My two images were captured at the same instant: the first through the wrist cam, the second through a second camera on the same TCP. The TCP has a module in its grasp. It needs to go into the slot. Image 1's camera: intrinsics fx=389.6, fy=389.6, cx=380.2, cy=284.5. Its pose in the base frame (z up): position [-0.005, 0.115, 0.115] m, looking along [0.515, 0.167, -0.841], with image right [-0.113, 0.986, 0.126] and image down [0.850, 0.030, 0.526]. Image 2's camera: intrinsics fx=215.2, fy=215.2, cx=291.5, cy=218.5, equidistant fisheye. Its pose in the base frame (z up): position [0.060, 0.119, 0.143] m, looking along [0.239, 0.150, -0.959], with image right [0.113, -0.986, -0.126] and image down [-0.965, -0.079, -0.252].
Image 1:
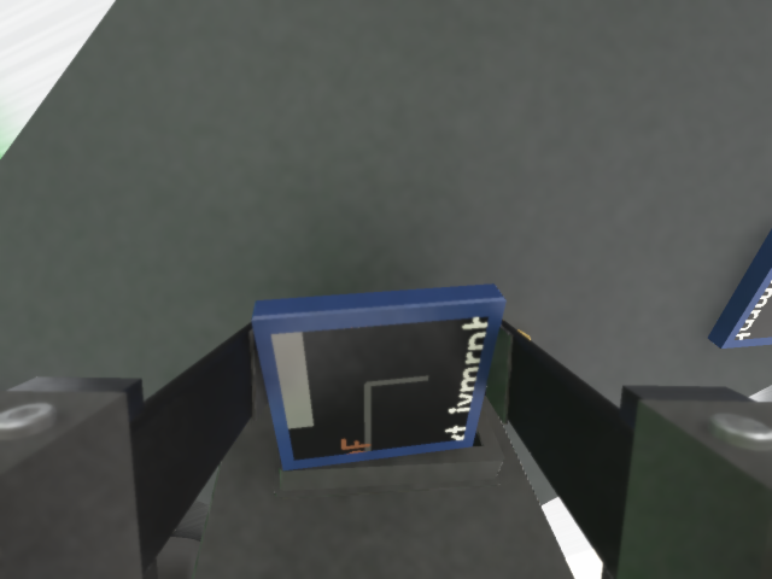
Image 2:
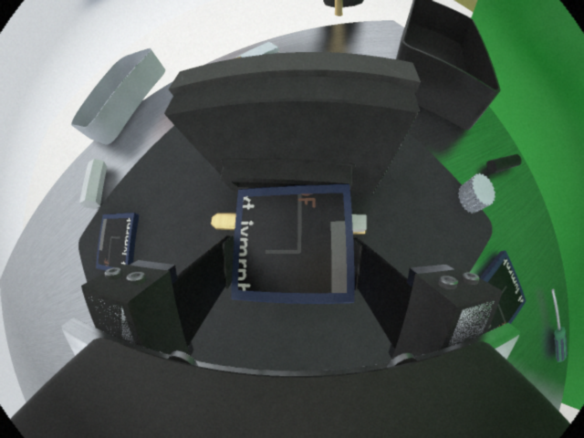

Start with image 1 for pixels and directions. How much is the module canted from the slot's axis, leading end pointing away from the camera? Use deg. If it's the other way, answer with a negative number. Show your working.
If it were straight, the module would be seen about 36° from end-on
It's seen about 34° from end-on
Its tail end leans 36 - 34 = 2° toward the camera, so its leading end points away from the camera
So: +2

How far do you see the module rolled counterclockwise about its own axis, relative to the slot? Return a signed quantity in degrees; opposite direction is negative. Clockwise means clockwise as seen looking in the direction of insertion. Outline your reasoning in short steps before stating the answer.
Across its leading end, its midline runs from (286, 460) to (466, 438)
Matched to the slot, that would run from (286, 458) to (467, 439)
So it's rolled about 1° counterclockwise
So: +1

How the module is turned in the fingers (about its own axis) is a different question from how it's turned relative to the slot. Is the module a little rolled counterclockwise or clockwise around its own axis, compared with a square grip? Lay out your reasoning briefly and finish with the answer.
Across its leading end, its midline runs from (286, 460) to (466, 438)
Square in the fingers, that would run from (288, 447) to (470, 450)
So it's rolled about 9° counterclockwise
So: Counterclockwise

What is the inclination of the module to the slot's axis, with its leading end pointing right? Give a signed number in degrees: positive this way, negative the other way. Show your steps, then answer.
Leading end at (379, 449)
50 mm back along its center line: (381, 326)
If it were straight, that would be at (401, 323)
The difference has a component of 18.5 px left
At about 4.02 px/mm, that's 18.5 / 4.02 = 4.6 mm
Its tail end leans asin(4.6 / 50) = 5° that way, so its leading end points right
So: +5

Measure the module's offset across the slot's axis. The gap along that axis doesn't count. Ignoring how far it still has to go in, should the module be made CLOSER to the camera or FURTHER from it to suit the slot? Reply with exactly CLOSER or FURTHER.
FURTHER

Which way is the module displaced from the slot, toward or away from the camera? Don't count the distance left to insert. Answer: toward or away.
toward

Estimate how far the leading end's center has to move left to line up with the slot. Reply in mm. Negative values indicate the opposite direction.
-3.7
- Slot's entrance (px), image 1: (392, 436)
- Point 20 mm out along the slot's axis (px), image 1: (401, 395)
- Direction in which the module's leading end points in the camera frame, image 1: [-0.01, 0.84, 0.55]
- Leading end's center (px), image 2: (292, 188)
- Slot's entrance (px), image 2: (284, 187)
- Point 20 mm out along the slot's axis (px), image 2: (280, 221)
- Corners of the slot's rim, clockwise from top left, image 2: (232, 182), (339, 187), (338, 193), (238, 188)
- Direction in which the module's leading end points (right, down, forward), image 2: [0.01, -0.96, 0.27]
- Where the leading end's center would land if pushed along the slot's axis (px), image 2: (293, 183)
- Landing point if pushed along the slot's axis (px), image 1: (378, 455)
